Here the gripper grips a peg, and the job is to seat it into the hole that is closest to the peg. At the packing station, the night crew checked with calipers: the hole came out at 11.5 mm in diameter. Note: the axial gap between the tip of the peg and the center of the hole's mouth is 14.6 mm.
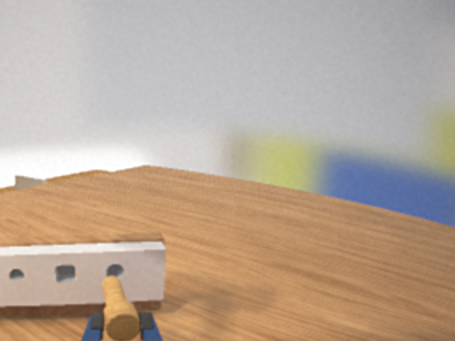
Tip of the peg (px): (111, 284)
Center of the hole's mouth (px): (115, 272)
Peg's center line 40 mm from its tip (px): (120, 318)
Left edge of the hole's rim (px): (106, 273)
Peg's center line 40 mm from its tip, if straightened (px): (118, 321)
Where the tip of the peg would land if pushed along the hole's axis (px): (109, 274)
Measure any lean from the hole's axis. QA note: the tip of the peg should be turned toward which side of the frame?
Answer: Right
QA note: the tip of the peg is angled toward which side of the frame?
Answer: Left
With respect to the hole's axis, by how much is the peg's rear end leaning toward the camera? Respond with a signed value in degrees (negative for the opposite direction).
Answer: 2.6
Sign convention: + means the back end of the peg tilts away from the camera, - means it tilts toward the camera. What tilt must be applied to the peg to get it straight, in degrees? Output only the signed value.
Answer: +2.6
